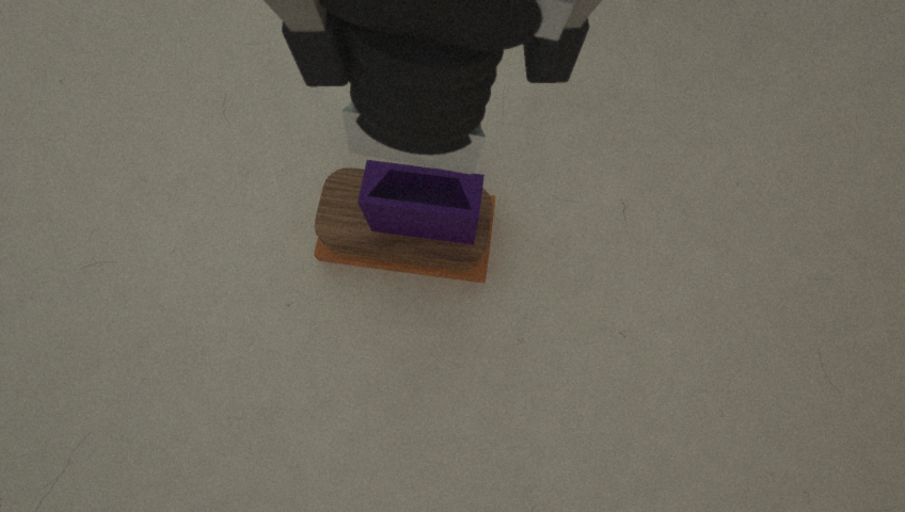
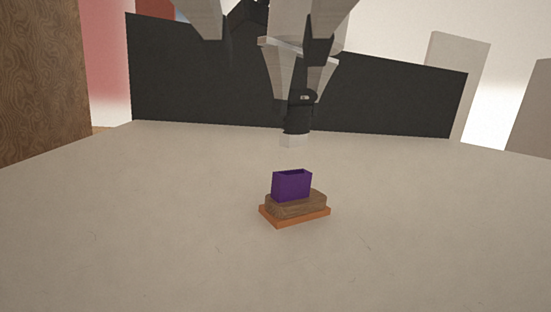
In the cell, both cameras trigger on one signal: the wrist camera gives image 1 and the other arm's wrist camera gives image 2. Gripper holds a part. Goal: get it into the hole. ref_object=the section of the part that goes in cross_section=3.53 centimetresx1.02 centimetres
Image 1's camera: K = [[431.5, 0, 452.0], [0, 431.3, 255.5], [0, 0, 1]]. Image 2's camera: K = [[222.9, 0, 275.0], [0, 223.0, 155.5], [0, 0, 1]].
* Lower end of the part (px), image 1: (414, 149)
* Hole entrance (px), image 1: (421, 188)
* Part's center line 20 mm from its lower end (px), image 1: (418, 102)
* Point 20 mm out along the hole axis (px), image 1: (418, 160)
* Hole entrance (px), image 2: (293, 172)
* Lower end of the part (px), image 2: (295, 145)
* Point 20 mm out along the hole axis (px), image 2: (295, 155)
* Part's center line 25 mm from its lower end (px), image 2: (296, 122)
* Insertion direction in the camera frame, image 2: [-0.10, 0.96, 0.25]
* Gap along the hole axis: 30 mm
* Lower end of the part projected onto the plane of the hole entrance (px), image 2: (291, 171)
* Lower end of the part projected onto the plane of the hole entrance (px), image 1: (420, 194)
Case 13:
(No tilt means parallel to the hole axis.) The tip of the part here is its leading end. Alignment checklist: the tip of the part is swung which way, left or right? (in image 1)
left
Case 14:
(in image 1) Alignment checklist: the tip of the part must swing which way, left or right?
right
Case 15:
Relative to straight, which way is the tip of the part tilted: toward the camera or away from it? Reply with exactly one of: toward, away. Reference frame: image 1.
toward
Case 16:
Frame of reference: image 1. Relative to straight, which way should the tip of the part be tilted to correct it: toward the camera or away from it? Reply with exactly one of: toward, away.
away
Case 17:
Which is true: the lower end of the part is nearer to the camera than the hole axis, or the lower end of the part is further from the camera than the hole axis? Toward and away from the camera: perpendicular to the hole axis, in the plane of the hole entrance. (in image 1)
Nearer
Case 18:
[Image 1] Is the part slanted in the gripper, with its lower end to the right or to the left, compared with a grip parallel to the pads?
Left
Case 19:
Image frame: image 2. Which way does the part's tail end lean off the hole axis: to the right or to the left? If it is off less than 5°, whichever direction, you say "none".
none
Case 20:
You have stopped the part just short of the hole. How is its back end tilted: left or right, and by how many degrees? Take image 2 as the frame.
Left, 2.1°
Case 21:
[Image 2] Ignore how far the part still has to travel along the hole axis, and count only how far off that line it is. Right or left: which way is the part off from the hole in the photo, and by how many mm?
Left, 1 mm
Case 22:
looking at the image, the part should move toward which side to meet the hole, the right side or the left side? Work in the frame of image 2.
the right side
